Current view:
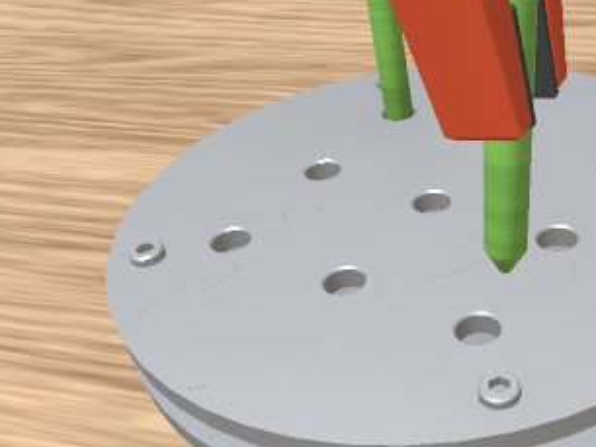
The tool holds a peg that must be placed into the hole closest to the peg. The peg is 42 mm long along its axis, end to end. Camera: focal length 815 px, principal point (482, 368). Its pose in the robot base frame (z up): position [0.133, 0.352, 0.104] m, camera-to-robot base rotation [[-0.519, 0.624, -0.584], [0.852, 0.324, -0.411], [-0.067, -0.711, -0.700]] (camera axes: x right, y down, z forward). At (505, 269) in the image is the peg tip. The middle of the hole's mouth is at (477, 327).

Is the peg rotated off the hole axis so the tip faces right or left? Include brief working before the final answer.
Tip at (505, 269)
10 mm back along its center line: (506, 211)
If it were straight, that would be at (501, 214)
The difference has a component of 4.9 px right
At about 7.0 px/mm, that's 4.9 / 7.0 = 0.7 mm
Its top leans asin(0.7 / 10) = 4° that way, so its tip points left
Answer: Left

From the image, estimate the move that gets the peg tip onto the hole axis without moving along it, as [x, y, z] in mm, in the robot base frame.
[1.8, -4.8, 0.0]

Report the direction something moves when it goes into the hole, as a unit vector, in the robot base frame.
[0.00, 0.00, -1.00]

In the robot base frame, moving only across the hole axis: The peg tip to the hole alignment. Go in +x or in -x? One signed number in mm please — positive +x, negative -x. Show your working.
Move right ≈ -5.0 mm, along [-0.56, 0.83, 0.00]
Move away from the camera ≈ 1.1 mm, along [-0.83, -0.56, 0.00]
x: -5.0 × -0.56 + 1.1 × -0.83 = 1.9 mm
Answer: 1.9

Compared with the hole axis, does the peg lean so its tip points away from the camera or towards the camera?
Towards

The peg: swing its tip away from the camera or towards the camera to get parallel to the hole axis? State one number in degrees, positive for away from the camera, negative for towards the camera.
4

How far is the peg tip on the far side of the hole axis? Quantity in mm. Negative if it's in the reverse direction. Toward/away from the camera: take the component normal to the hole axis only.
-1.1

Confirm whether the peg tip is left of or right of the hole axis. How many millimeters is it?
5.0 mm right

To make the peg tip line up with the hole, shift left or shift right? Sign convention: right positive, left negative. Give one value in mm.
-5.0

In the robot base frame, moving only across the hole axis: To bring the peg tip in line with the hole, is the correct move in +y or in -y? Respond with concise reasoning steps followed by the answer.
Move right ≈ -5.0 mm, along [-0.56, 0.83, 0.00]
Move away from the camera ≈ 1.1 mm, along [-0.83, -0.56, 0.00]
y: -5.0 × 0.83 + 1.1 × -0.56 = -4.8 mm
Answer: -y

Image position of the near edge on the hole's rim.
(478, 343)

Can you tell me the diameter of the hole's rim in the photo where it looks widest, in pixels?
46

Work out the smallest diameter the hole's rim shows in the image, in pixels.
30

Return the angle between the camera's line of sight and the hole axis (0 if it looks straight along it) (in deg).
48

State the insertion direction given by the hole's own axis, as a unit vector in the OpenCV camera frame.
[0.07, 0.71, 0.70]

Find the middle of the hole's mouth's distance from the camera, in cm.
13.3 cm

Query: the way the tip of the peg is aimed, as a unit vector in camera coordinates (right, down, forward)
[0.00, 0.76, 0.65]

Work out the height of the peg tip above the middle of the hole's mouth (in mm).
12.3

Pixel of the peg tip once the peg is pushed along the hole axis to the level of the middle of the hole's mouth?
(508, 330)

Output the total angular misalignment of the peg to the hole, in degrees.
6
